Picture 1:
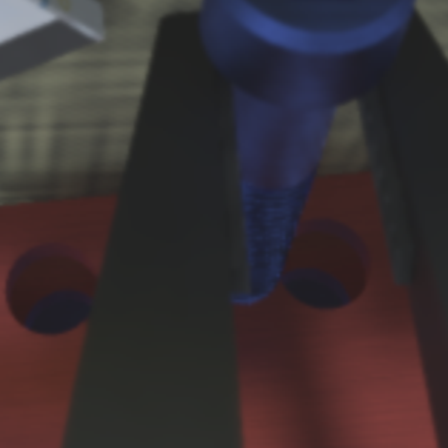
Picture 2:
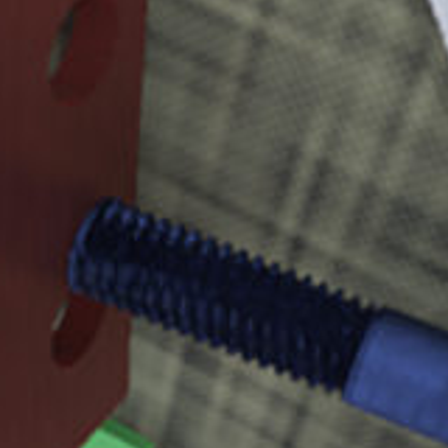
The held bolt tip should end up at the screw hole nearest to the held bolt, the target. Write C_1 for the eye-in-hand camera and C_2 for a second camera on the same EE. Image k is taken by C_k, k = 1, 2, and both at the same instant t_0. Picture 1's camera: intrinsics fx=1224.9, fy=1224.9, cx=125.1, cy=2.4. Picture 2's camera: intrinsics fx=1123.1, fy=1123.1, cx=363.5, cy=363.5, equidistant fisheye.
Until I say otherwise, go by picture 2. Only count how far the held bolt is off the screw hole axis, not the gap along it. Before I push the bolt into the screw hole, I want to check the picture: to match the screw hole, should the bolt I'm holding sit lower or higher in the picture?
lower
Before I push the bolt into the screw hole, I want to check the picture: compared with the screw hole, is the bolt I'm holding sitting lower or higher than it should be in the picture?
higher
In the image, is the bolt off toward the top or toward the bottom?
Top
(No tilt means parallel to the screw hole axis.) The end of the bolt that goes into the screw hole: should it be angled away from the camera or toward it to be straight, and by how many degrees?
Away from the camera, 6°
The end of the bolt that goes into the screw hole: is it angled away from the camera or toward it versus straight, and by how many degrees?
Toward the camera, 6°
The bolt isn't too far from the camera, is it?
No, it isn't.
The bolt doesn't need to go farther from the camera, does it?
Yes, it does.
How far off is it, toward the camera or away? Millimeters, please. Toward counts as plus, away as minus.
+9.7 mm
